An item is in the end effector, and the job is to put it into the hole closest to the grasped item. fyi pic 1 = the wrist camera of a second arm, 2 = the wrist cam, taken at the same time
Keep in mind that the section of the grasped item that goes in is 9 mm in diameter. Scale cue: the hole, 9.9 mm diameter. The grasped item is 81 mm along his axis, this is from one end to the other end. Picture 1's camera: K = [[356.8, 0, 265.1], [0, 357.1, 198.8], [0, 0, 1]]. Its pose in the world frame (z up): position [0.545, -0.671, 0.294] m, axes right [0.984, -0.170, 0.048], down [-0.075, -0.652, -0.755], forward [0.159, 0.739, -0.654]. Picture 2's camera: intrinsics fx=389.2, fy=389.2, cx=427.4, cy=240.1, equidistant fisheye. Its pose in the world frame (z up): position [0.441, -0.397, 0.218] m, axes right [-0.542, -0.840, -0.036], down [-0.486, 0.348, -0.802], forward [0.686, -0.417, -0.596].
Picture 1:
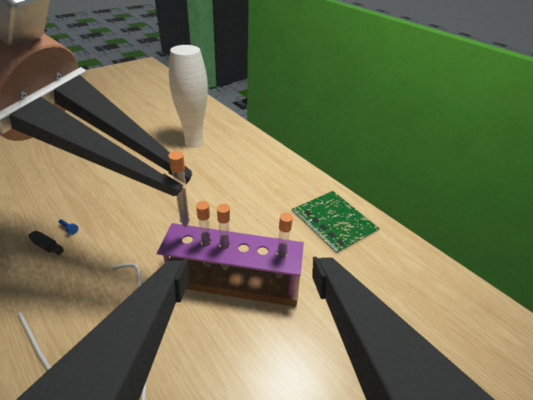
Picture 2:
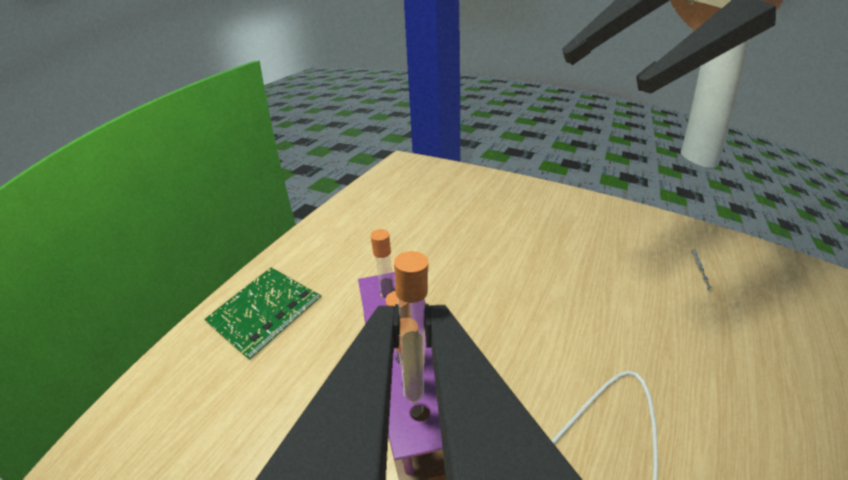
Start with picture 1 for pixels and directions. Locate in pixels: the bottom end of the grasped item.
(185, 226)
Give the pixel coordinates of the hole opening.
(187, 238)
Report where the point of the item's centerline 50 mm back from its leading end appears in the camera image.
(180, 186)
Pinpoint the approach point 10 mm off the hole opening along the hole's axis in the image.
(186, 231)
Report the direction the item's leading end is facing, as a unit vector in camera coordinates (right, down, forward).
[-0.07, 0.71, 0.70]
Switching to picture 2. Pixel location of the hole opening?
(420, 412)
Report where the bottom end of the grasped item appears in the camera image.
(413, 402)
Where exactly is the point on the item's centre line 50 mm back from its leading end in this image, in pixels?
(412, 329)
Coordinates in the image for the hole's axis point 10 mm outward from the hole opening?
(419, 402)
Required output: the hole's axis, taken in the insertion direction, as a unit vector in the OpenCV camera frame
[0.04, 0.80, 0.60]
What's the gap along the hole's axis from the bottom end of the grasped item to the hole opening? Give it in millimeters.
13.3 mm
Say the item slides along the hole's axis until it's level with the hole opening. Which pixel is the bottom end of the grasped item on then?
(415, 415)
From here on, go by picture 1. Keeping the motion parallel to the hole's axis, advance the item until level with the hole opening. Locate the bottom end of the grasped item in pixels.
(187, 236)
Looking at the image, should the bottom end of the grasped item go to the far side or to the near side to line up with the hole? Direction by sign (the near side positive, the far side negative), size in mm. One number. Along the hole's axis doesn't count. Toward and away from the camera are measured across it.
2.9
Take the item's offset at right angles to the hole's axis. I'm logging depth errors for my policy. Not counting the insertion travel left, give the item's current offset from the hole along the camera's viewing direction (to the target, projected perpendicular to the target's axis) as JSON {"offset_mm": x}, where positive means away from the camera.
{"offset_mm": 2.9}
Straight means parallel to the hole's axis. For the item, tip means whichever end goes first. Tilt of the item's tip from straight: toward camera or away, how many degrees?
Away, 4°
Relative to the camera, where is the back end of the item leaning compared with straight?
Toward the camera
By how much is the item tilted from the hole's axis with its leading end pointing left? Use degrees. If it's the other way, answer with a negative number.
0
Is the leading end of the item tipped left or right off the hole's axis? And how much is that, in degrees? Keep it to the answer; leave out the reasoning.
0°
